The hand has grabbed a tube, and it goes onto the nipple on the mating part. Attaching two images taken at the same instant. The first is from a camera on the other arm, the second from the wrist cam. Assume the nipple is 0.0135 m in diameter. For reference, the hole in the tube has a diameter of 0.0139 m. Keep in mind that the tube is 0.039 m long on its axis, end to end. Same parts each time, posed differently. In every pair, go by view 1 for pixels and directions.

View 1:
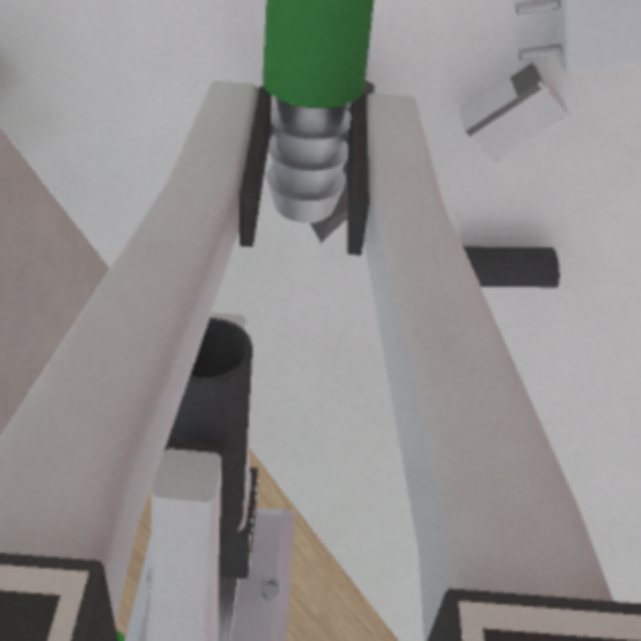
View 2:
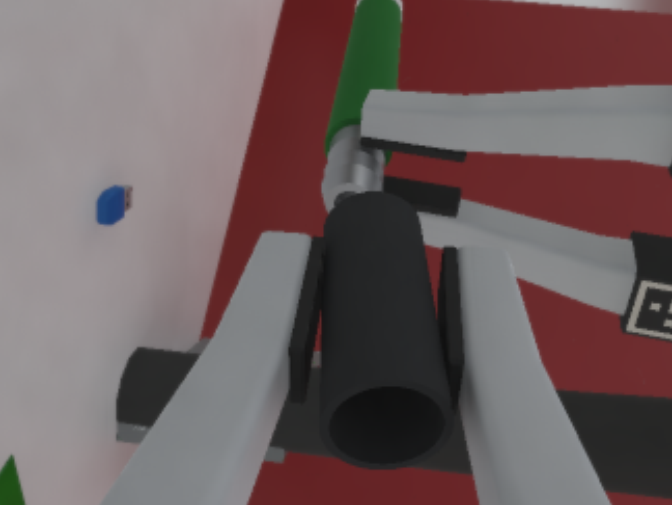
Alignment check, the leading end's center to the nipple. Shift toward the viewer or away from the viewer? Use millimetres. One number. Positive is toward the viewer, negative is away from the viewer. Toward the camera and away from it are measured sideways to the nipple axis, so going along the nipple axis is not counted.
-4.3
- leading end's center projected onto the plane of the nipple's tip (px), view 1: [210, 216]

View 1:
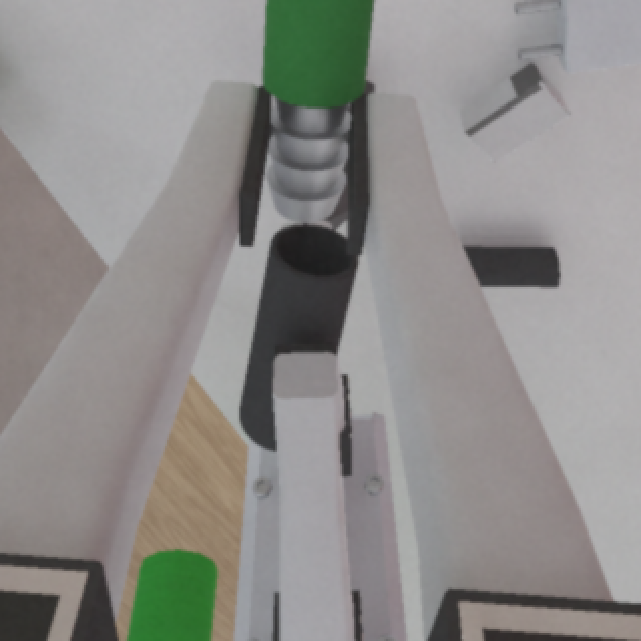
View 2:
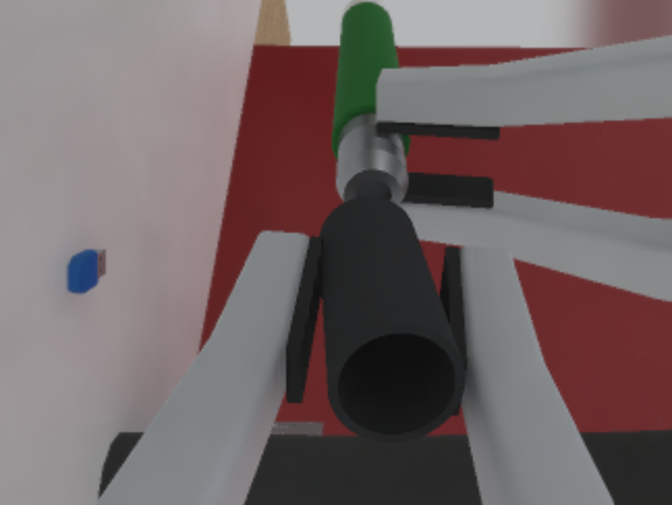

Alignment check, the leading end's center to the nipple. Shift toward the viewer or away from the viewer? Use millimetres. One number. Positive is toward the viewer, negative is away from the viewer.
1.1
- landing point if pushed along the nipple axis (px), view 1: [319, 199]

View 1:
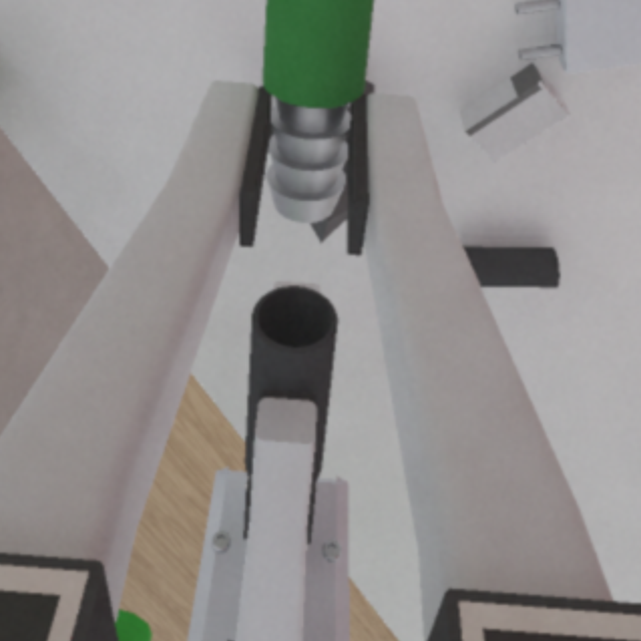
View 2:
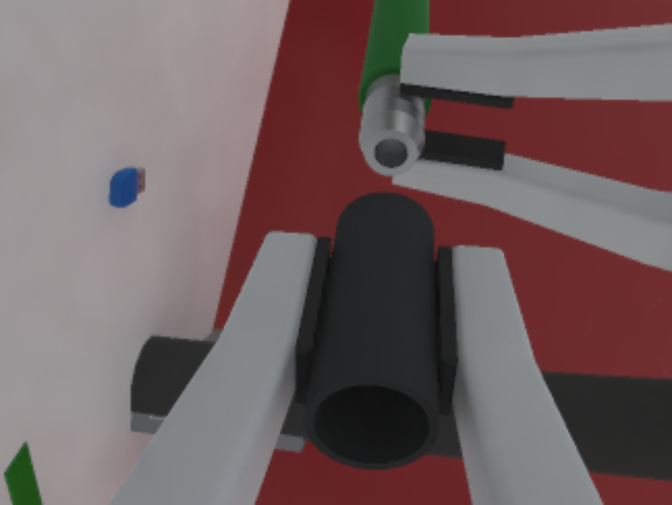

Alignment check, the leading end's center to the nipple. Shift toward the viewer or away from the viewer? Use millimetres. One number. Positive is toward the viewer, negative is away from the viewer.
0.0
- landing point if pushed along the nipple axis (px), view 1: [304, 202]

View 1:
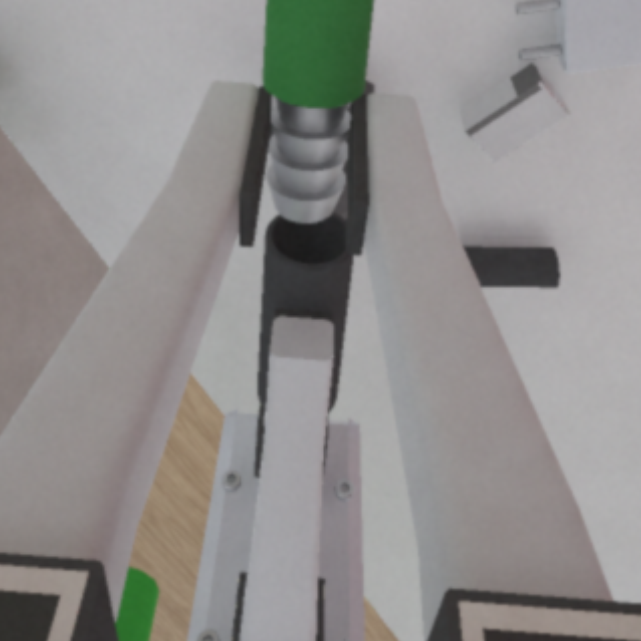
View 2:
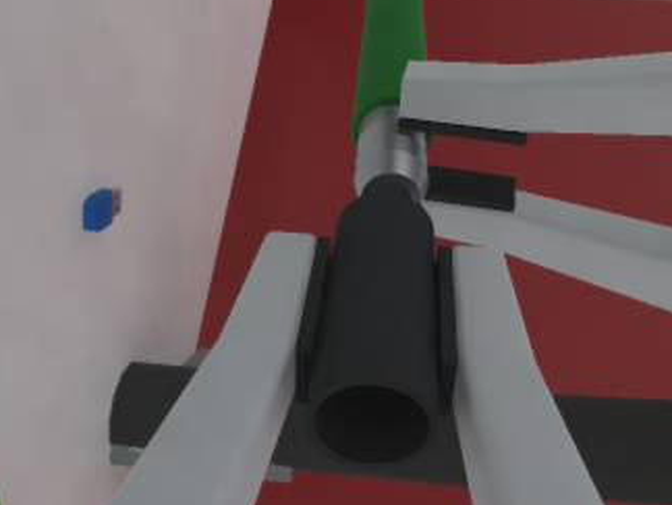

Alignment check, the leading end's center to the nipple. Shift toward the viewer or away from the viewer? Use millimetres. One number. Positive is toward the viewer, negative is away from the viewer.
0.8
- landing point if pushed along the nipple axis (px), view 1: [313, 200]
